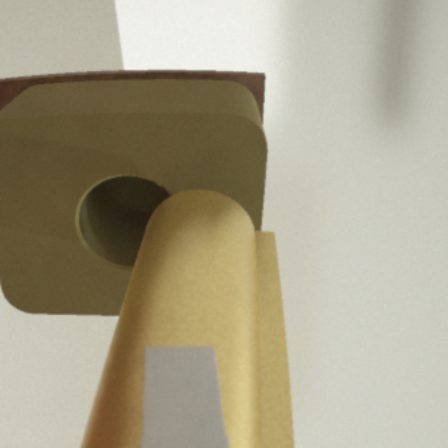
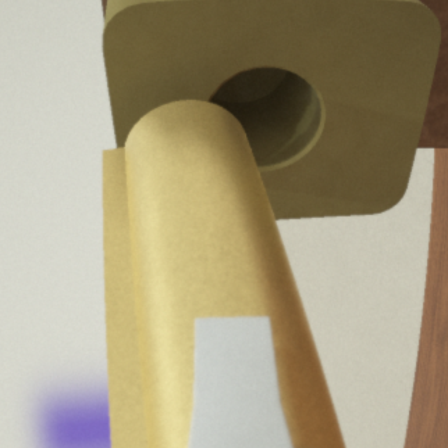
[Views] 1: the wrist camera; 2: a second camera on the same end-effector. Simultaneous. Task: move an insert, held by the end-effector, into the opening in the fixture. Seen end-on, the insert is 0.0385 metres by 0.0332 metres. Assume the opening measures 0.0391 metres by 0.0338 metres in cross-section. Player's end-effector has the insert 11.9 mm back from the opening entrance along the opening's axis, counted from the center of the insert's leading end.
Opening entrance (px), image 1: [129, 224]
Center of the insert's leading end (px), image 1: [200, 239]
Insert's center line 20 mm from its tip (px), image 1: [196, 274]
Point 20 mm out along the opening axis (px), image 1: [120, 256]
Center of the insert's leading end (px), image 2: [186, 153]
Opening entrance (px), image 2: [264, 121]
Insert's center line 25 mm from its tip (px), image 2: [198, 212]
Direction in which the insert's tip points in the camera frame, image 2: [-0.14, -0.80, 0.58]
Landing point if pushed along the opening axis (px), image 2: [183, 131]
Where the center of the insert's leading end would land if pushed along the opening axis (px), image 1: [201, 221]

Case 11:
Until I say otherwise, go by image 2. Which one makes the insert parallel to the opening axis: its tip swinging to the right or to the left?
Right

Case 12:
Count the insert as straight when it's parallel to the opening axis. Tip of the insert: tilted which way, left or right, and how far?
2° to the left

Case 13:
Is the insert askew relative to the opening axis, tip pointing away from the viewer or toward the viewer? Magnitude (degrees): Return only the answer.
2° toward

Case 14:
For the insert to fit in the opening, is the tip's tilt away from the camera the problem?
No
